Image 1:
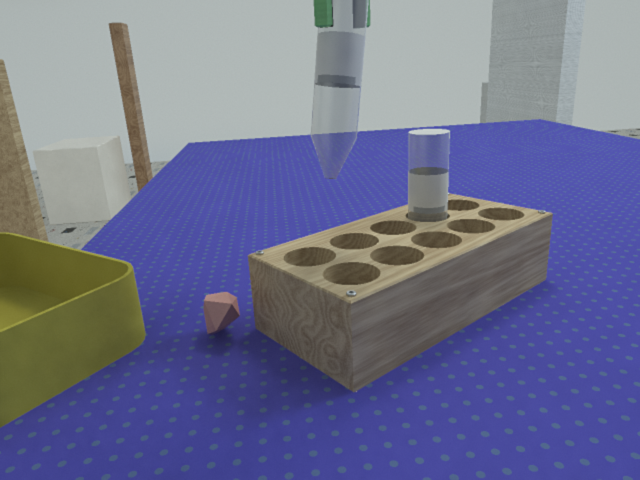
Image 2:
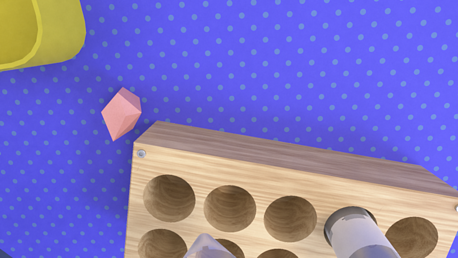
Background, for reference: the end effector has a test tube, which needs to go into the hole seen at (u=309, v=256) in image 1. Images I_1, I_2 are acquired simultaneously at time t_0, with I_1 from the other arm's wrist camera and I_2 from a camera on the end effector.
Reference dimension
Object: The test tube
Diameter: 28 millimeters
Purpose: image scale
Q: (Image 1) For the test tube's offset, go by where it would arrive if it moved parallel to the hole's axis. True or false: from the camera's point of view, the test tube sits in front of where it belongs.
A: False
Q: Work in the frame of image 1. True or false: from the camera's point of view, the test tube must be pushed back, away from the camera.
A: False
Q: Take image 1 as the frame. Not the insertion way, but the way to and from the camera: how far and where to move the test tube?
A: 21 mm closer to the camera
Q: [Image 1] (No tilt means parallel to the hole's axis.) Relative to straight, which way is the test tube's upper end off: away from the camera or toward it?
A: Its upper end is off away from the camera.
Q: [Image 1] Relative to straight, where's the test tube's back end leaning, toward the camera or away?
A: It's leaning away from the camera.
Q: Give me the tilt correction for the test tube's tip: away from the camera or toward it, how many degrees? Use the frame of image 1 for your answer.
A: Away from the camera, 8°
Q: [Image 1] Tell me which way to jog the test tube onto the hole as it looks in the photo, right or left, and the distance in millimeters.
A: Left, 15 millimeters
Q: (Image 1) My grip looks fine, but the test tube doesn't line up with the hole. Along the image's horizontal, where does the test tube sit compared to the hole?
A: To the right of it.
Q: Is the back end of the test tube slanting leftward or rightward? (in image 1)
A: It slants rightward.
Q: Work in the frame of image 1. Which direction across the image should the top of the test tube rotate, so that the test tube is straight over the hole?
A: Left
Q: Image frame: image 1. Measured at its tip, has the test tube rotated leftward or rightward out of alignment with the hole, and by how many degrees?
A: Leftward, 7°
